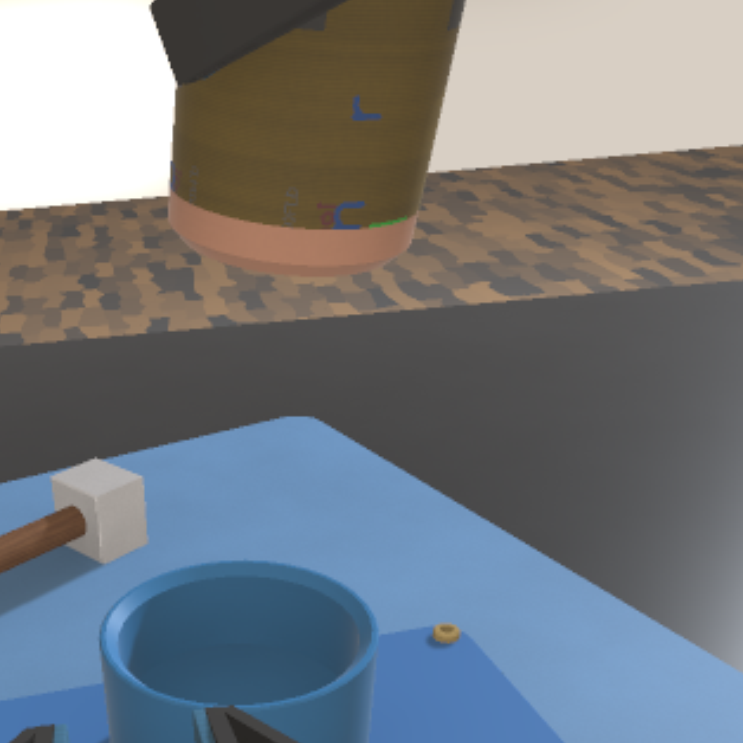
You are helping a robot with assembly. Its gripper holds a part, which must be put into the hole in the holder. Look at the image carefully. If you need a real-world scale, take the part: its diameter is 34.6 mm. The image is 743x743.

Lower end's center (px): (286, 240)
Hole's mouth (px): (236, 626)
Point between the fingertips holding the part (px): (264, 27)
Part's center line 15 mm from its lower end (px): (304, 119)
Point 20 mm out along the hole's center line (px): (235, 524)
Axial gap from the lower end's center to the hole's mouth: 62.3 mm
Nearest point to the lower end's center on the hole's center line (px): (233, 249)
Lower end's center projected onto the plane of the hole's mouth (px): (279, 614)

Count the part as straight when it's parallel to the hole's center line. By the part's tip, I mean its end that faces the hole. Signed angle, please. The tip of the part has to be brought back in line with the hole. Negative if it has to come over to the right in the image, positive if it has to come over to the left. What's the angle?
-7°

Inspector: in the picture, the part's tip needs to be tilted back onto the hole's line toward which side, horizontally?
Right

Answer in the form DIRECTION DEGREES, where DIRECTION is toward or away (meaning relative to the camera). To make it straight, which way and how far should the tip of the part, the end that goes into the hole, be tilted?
toward 4

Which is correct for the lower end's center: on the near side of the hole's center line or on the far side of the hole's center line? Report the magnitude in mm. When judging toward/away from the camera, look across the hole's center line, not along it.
4.1 mm to the far side
